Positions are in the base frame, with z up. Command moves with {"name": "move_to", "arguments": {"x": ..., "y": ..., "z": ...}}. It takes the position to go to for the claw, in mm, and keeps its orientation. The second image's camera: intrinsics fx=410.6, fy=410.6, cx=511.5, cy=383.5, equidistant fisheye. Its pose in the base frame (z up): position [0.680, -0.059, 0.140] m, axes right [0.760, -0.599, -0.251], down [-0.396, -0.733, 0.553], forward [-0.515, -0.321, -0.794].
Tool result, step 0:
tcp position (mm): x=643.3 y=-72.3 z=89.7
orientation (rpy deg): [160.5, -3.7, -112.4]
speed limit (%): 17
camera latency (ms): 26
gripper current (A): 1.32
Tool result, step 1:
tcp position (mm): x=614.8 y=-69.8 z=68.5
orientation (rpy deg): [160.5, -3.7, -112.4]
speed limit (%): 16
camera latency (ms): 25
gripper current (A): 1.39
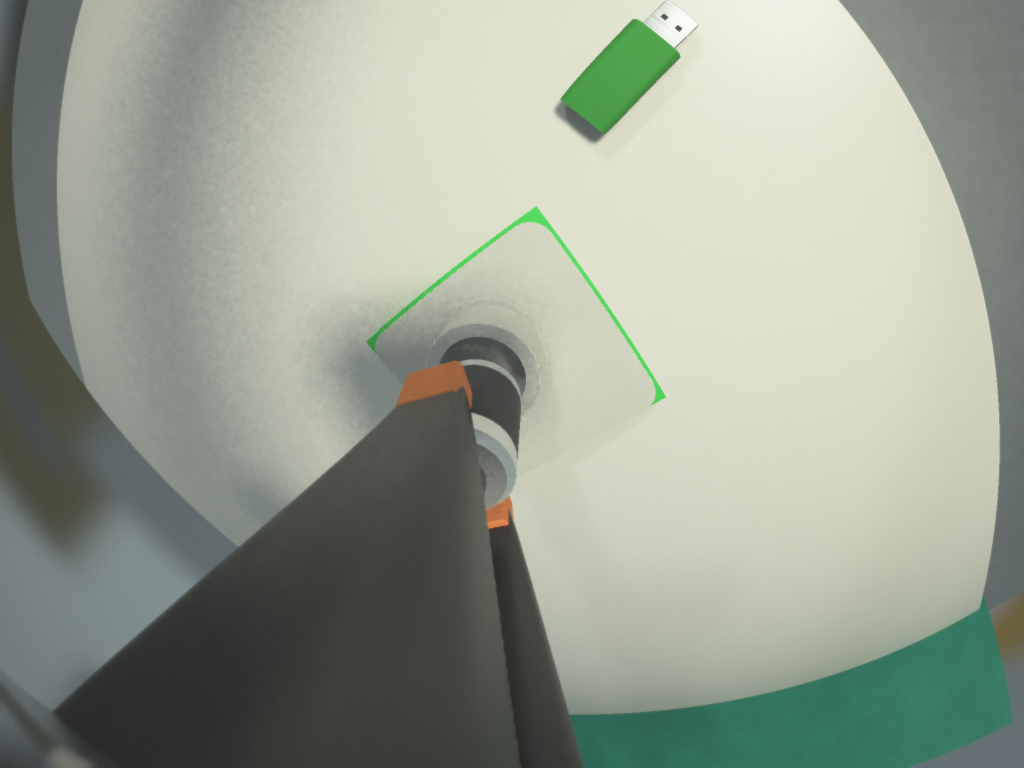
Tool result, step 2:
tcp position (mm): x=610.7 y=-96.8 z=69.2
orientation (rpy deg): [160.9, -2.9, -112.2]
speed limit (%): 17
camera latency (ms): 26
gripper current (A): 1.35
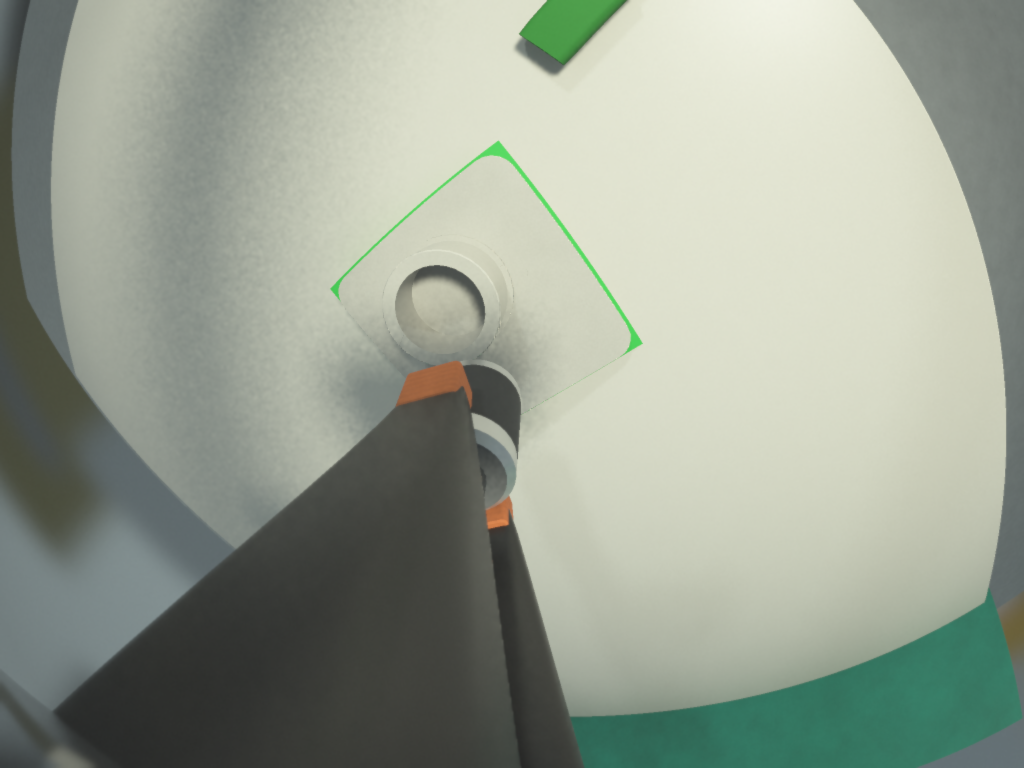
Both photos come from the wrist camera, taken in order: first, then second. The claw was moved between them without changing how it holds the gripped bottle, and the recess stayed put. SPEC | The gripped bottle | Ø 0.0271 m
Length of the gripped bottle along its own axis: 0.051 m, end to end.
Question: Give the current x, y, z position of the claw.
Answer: x=610.7 y=-96.8 z=69.2
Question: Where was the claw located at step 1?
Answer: x=614.8 y=-69.8 z=68.5
